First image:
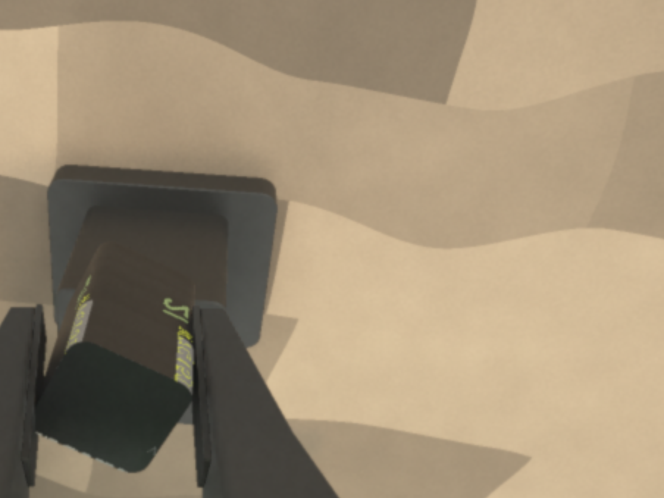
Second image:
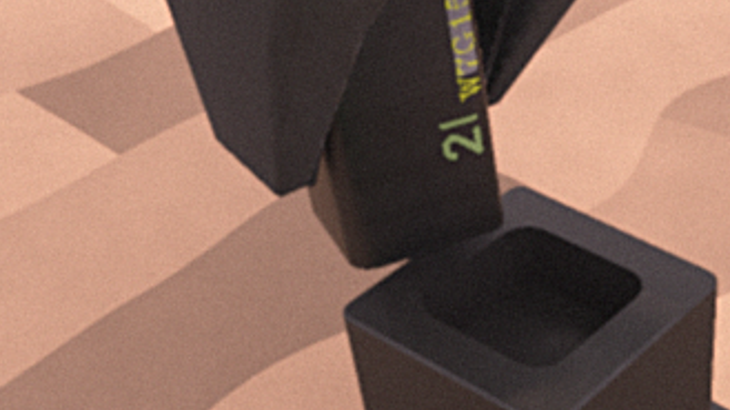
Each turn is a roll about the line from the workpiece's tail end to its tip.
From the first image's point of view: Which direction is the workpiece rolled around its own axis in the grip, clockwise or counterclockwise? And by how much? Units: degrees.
24° clockwise

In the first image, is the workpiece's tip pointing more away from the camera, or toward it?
away
